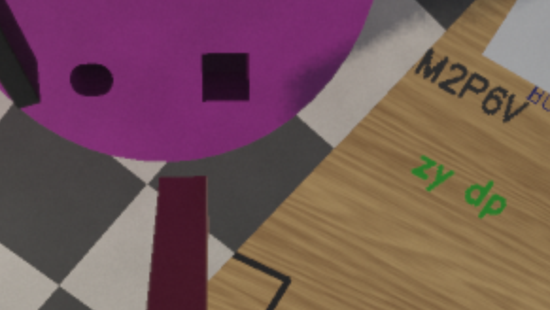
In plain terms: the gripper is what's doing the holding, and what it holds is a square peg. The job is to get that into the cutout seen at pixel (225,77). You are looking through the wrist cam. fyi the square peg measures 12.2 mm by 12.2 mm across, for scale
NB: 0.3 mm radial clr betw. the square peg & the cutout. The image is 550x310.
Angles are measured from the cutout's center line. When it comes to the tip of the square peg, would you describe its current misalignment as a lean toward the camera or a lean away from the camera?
Toward

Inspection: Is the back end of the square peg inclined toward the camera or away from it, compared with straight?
The back end is inclined 2° away from the camera.

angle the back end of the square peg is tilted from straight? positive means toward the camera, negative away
-2°

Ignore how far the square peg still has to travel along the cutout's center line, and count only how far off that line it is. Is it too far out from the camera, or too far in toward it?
Too far out from the camera, 23.8 mm.

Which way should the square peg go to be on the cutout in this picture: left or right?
right

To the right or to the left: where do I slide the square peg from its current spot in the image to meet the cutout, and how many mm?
To the right, 11.4 mm

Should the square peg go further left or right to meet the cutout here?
right
